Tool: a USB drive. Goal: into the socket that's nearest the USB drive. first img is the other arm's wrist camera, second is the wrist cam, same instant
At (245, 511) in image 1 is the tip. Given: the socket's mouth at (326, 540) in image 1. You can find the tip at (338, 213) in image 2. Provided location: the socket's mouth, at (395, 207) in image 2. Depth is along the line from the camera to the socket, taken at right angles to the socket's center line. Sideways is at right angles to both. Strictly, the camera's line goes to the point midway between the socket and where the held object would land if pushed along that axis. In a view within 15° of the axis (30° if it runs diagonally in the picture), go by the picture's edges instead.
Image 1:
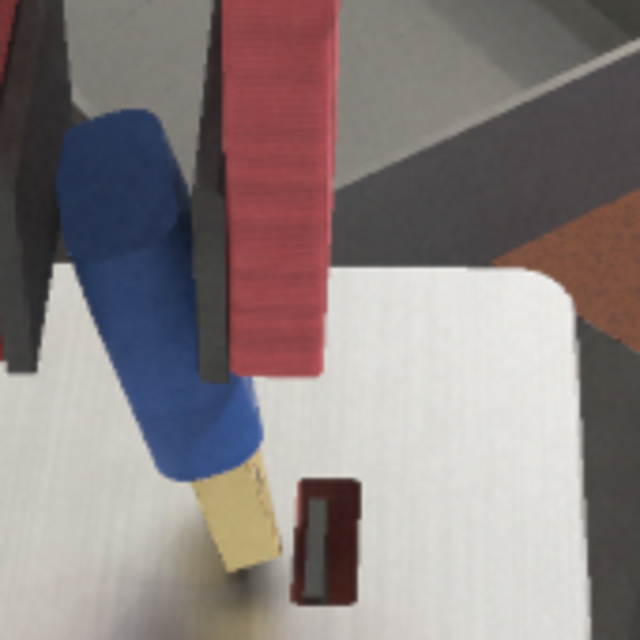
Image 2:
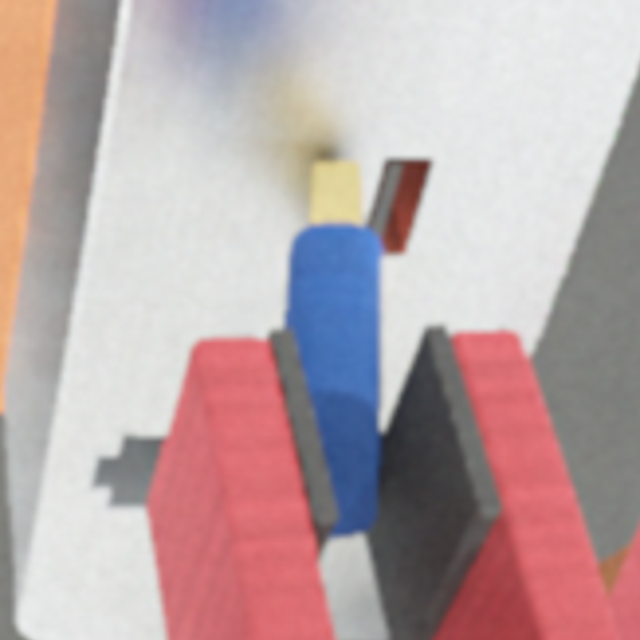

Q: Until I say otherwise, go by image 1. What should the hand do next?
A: Tilt the USB drive's back end 12° right and 5° closer to the camera, pivoting on its tip. Turn it 13° clockwise, as seen from its back end. Move the USB drive 6.2 mm right and 1.7 mm closer to the camera. Then guide it straight in.
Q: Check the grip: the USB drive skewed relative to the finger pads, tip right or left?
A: right
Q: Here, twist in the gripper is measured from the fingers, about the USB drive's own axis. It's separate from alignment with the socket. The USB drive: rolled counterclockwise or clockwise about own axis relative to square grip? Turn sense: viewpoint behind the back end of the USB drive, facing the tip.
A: counterclockwise
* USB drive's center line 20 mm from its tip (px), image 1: (170, 324)
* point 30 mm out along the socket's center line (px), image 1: (315, 263)
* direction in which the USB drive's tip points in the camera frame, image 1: [0.23, 0.72, 0.65]
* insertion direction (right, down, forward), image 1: [0.01, 0.69, 0.72]
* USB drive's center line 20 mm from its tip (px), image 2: (333, 356)
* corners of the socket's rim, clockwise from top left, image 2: (384, 156), (436, 157), (405, 256), (356, 256)
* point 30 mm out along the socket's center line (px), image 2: (467, 449)
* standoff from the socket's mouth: 2.1 mm
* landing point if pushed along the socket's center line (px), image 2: (334, 198)
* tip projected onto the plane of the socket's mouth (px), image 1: (246, 528)
